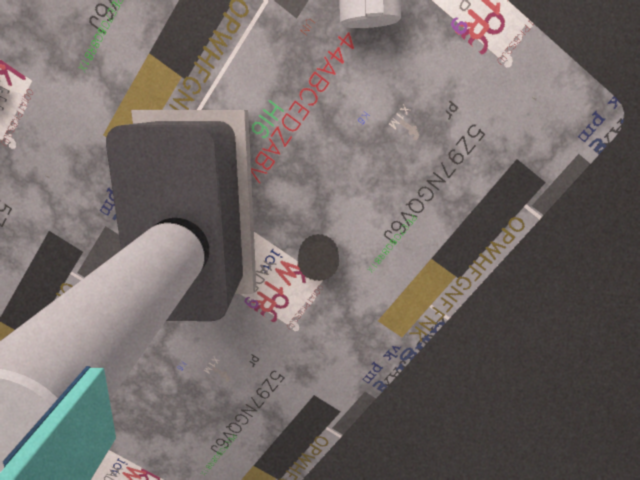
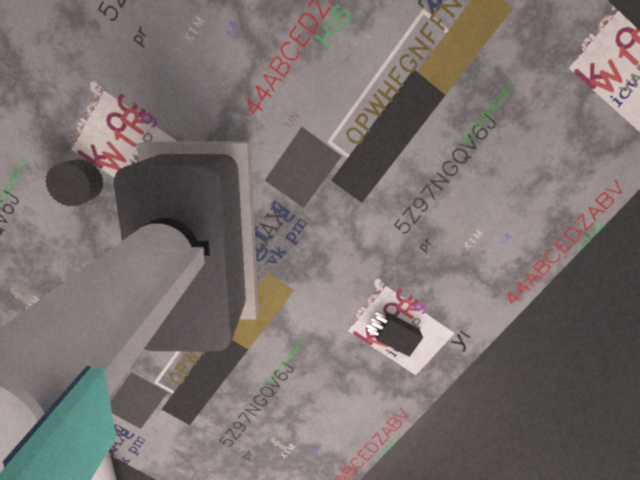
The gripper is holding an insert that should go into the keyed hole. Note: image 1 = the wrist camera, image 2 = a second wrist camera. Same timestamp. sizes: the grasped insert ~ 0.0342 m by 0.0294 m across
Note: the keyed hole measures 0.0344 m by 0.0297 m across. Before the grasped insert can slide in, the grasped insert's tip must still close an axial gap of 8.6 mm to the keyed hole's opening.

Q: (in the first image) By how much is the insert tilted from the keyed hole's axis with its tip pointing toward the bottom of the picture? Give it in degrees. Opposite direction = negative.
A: -0.2

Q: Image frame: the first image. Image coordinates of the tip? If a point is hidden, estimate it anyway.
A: [172, 254]

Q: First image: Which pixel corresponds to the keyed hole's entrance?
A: [178, 248]

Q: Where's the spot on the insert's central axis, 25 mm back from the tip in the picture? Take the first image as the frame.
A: [151, 275]

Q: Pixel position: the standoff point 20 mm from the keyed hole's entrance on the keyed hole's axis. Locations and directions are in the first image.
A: [163, 263]

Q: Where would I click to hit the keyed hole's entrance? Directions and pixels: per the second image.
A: [167, 248]

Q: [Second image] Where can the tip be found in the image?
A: [161, 254]

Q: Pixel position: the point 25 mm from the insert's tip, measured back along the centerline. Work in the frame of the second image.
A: [139, 275]

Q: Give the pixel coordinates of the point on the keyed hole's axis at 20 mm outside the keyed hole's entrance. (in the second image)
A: [152, 263]

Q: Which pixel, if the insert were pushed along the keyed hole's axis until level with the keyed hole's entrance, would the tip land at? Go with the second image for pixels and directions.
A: [167, 248]

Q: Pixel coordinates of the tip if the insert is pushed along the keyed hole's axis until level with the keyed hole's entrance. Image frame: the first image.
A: [178, 248]

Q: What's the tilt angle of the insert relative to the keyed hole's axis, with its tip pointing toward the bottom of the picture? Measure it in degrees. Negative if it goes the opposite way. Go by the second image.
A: 0.2
